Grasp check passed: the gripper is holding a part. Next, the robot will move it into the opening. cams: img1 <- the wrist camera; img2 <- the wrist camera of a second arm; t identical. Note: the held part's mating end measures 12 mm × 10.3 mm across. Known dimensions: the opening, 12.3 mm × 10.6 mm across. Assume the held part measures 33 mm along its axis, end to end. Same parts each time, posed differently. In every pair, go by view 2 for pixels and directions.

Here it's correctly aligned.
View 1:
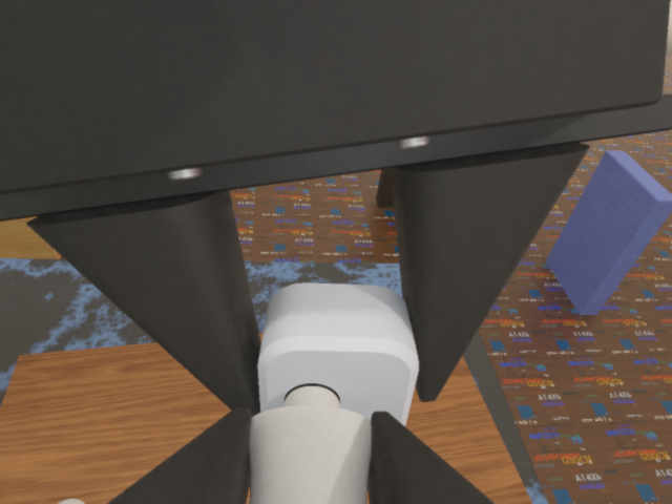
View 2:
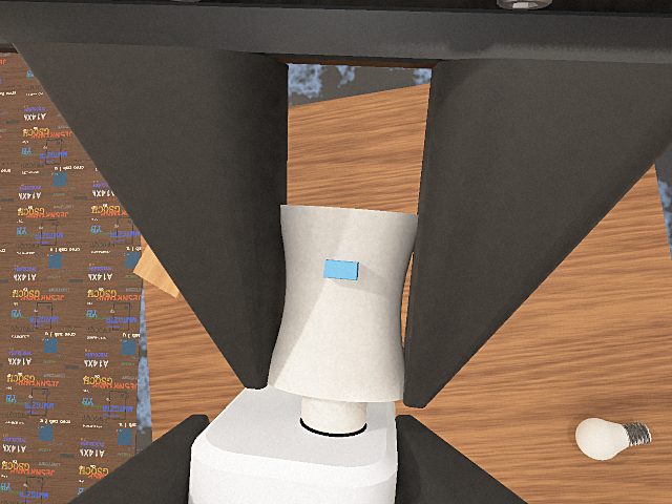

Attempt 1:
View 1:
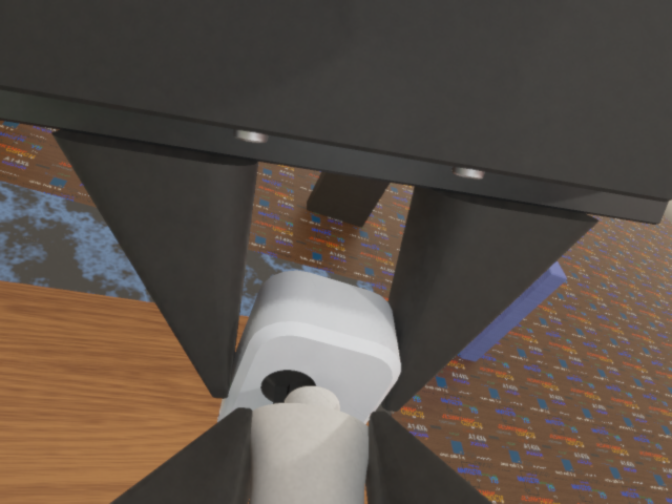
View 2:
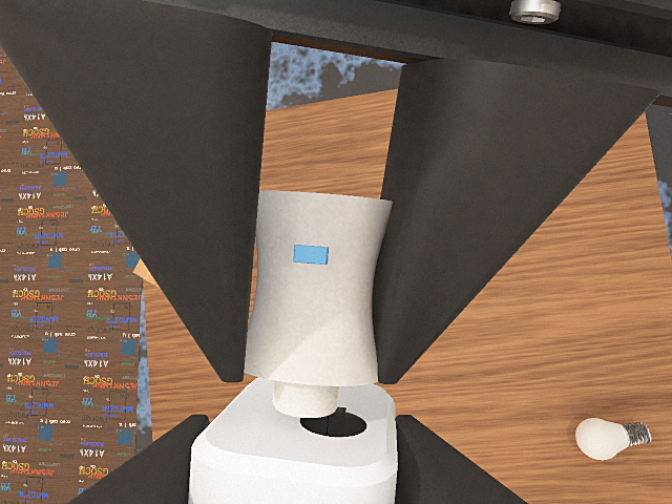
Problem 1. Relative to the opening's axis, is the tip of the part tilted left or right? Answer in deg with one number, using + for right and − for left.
0
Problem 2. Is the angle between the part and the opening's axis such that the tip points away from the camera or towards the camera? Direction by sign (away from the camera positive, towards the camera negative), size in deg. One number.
0
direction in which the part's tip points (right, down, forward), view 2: [-0.08, 1.00, 0.03]
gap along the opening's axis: 2 mm

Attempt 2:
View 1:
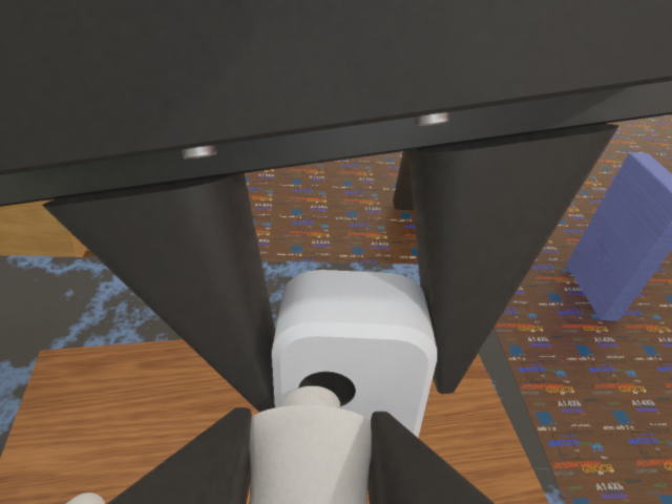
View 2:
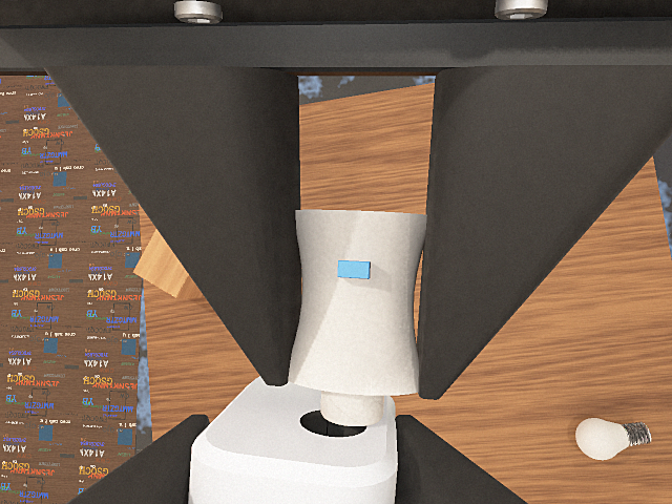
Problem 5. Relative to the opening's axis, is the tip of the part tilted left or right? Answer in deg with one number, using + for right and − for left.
2
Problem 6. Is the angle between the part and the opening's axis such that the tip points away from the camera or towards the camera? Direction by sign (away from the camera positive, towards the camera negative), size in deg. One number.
0
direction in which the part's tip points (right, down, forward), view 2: [-0.05, 1.00, 0.02]
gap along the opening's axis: 0 mm
